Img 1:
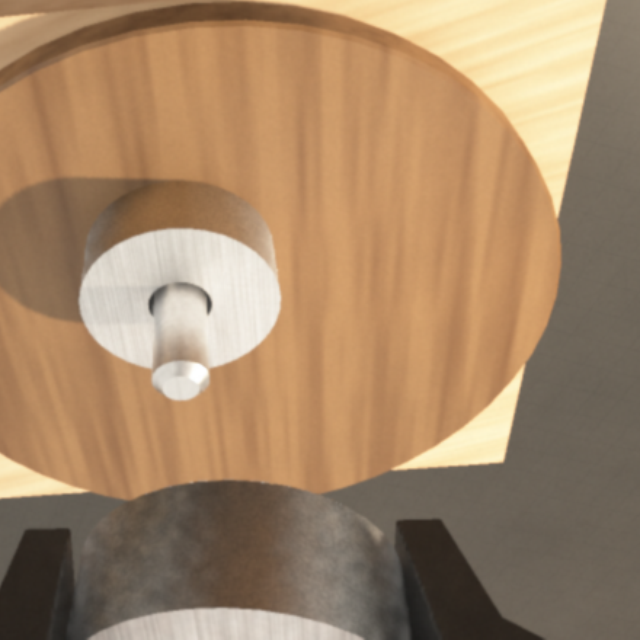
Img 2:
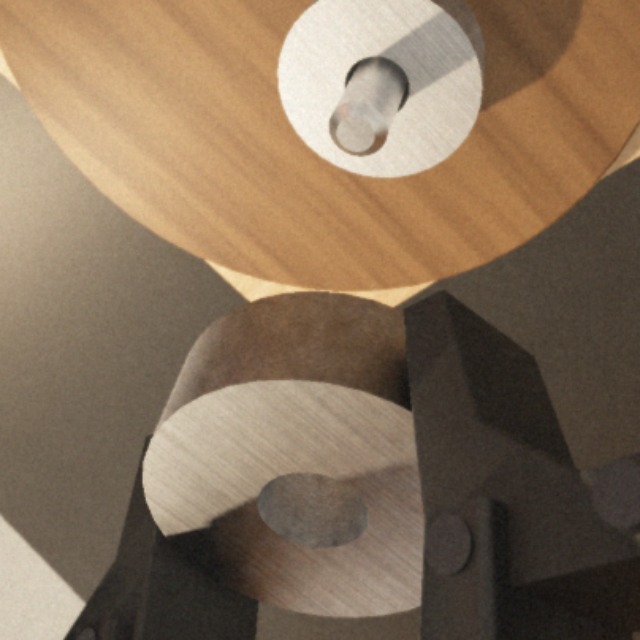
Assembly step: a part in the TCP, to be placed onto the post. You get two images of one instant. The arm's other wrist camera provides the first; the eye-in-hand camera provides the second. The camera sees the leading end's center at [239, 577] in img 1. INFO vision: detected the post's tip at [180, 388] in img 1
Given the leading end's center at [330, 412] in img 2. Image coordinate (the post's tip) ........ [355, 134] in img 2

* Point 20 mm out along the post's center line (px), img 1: [181, 487]
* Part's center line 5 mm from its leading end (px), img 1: [238, 616]
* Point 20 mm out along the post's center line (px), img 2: [328, 193]
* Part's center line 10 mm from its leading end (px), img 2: [319, 475]
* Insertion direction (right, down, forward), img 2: [0.23, -0.49, 0.84]
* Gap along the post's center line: 44.4 mm
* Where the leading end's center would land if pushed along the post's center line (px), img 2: [385, 228]
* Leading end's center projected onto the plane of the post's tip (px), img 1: [222, 318]
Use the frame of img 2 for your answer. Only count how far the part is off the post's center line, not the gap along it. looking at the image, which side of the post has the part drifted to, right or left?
right
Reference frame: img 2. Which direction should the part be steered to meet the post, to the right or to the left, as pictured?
It should be steered to the left.
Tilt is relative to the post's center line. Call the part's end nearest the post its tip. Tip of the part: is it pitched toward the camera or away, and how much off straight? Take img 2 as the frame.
Away, 2°
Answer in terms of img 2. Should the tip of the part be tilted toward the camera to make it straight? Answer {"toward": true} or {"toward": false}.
{"toward": true}
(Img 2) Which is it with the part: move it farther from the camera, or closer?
Move it closer to the camera, 16.0 mm.
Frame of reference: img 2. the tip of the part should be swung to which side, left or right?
right
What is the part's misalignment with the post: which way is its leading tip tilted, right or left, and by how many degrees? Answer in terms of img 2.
Left, 5 degrees
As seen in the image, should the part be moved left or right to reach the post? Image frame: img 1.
Left
